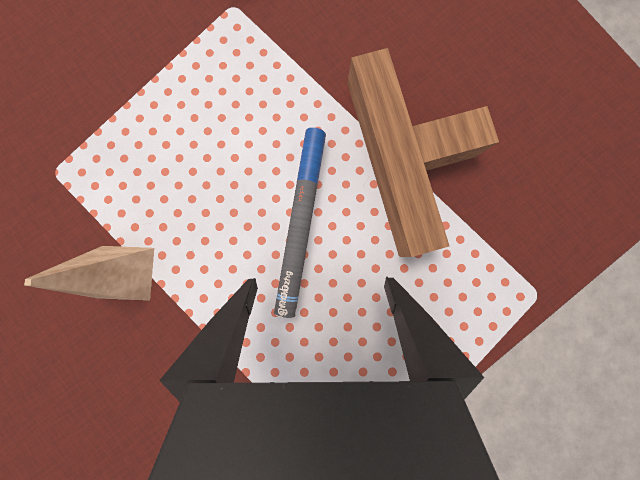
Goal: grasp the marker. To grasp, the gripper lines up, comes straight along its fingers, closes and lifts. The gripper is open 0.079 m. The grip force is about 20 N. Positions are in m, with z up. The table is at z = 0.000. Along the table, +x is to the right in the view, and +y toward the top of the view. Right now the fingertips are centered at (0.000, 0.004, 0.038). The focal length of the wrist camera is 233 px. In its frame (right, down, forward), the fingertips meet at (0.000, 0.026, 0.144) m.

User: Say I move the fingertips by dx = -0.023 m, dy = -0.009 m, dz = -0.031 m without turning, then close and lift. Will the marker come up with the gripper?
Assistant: Yes
